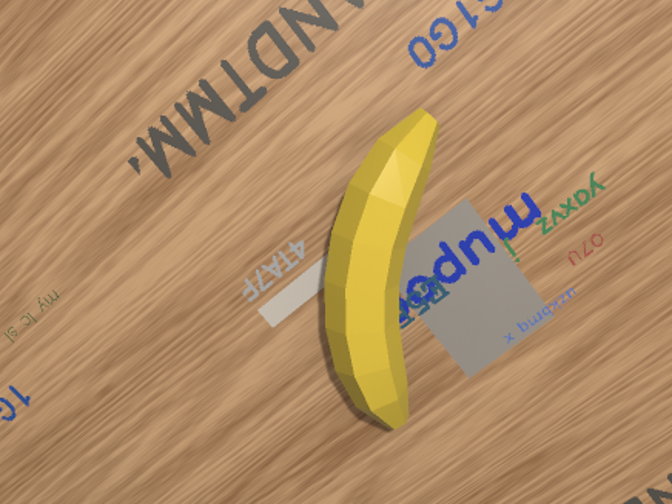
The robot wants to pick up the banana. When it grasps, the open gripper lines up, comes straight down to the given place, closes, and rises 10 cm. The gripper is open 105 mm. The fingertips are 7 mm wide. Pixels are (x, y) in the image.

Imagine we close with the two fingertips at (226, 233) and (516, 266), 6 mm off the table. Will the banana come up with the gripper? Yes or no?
Yes
